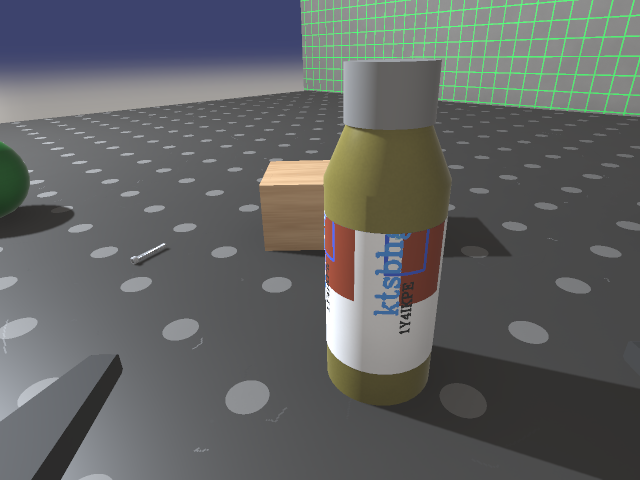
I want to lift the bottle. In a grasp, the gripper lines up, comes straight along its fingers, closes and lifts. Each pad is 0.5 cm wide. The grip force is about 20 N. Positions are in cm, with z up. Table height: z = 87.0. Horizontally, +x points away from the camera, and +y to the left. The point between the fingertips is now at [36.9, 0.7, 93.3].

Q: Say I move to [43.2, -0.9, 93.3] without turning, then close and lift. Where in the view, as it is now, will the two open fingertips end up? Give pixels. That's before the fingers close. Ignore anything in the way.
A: [249, 229] and [544, 221]

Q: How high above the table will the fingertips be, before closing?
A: 6.3 cm

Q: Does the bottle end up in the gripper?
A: Yes.

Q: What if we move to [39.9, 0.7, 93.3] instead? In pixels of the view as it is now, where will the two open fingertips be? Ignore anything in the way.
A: [171, 282] and [548, 272]
